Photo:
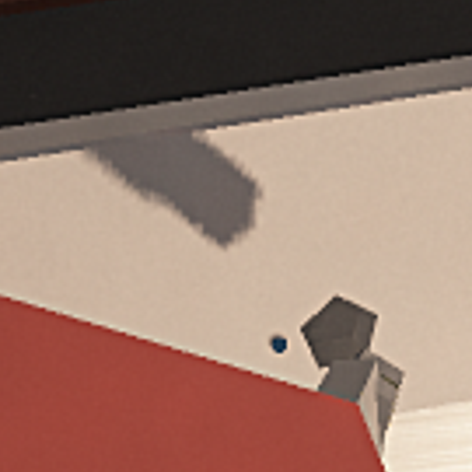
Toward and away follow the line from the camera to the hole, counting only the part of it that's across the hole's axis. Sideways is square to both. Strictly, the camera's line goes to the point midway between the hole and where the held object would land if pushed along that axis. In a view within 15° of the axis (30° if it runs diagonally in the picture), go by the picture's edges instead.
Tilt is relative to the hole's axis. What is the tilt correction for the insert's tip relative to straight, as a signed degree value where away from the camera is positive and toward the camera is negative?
-14.8°
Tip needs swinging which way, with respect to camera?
Toward the camera.
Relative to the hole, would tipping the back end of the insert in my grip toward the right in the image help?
Yes
